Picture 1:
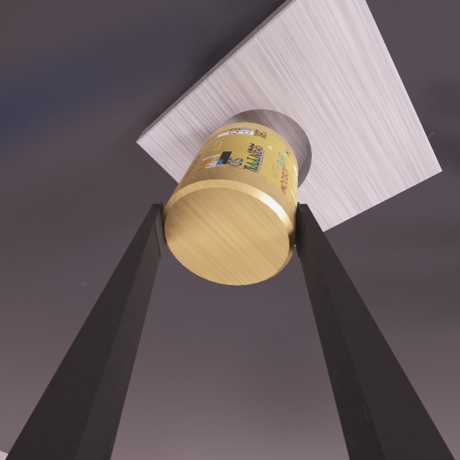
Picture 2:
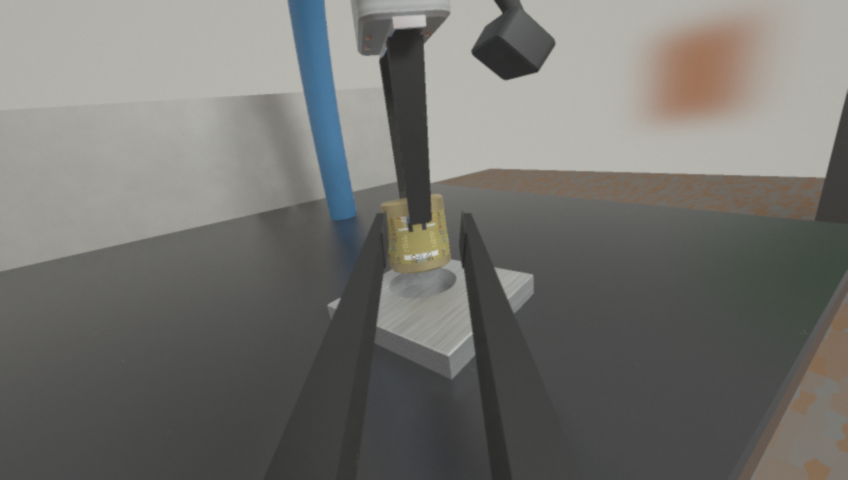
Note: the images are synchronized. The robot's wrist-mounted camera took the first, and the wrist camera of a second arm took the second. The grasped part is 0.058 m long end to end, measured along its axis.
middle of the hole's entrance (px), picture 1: [258, 162]
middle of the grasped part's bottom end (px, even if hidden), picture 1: [246, 170]
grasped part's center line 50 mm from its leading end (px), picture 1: [228, 229]
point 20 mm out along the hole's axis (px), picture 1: [259, 180]
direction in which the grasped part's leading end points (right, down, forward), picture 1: [0.19, -0.62, 0.76]
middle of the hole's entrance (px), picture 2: [422, 281]
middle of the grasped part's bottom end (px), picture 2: [421, 264]
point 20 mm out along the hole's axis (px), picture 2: [419, 260]
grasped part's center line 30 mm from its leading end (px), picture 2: [416, 231]
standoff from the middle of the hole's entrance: 13 mm
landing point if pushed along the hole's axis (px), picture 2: [423, 278]
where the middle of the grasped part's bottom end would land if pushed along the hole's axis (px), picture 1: [247, 159]
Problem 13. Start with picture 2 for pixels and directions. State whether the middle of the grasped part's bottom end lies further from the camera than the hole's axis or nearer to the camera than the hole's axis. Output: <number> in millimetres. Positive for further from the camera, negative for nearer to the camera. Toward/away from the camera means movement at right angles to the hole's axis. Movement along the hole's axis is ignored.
6
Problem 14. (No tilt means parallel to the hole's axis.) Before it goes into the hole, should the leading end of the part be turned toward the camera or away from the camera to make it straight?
away
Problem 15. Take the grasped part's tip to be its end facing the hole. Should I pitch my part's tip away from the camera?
Yes.
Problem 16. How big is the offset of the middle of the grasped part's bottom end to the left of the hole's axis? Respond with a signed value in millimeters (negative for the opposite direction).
-1
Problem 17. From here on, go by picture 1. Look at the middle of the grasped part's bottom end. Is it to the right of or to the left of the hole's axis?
left
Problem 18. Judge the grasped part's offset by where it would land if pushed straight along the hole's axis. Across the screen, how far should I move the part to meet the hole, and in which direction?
6 mm to the right
